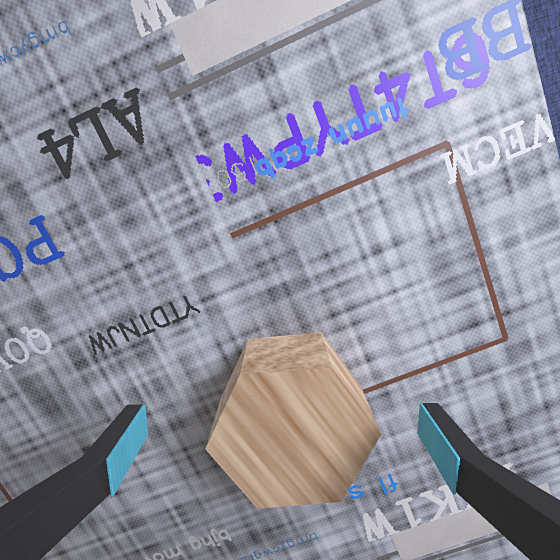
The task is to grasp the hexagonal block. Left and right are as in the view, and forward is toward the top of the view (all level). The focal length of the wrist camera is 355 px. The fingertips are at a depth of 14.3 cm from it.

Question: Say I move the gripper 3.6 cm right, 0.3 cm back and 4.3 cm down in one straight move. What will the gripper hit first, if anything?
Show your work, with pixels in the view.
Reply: Path of the gripper's tip: [282, 419] to [351, 375]
Height above the table: 4.6 cm to 0.3 cm
After 4.0 cm, a finger hits the hexagonal block at [214, 429].
Answer: The hexagonal block
